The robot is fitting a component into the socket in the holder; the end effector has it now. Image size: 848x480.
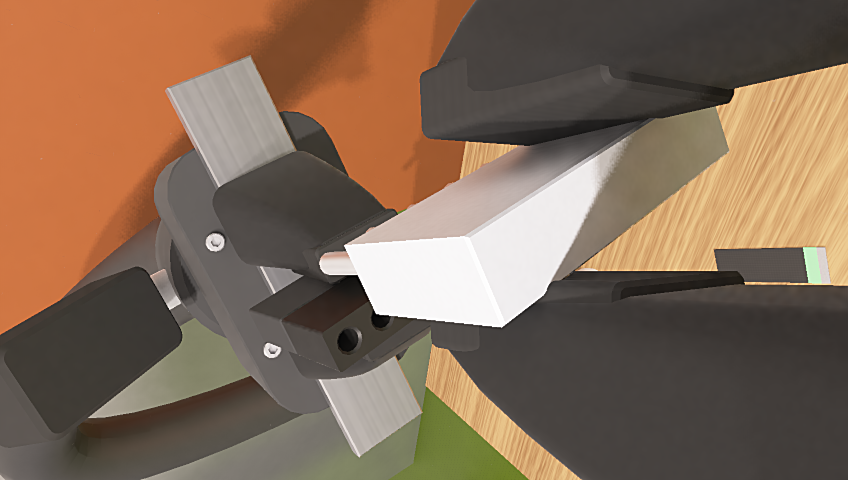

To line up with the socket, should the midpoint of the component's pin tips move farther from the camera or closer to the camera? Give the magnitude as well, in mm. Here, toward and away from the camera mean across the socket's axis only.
Farther, 17.6 mm

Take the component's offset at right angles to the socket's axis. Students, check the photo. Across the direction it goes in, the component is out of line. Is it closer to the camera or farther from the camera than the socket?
Closer

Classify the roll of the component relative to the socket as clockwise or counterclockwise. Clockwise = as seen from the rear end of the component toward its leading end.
Clockwise

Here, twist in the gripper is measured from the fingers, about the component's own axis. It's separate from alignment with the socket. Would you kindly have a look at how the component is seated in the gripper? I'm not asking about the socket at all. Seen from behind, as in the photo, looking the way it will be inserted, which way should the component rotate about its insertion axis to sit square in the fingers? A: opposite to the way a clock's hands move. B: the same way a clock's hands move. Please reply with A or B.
B

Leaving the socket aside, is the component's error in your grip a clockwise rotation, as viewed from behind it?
No

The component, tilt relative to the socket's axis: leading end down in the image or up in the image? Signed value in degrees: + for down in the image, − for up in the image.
4

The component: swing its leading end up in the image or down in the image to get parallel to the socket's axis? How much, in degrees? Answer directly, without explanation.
Up, 4 deg

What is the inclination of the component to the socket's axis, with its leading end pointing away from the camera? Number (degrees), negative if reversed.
3
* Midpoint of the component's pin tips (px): (414, 214)
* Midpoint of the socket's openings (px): (413, 295)
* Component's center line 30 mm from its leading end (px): (558, 195)
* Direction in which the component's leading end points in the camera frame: [-0.56, 0.04, 0.83]
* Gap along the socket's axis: 22.0 mm
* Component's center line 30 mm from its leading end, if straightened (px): (566, 216)
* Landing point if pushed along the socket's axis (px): (342, 213)
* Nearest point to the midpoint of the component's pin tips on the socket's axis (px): (490, 309)
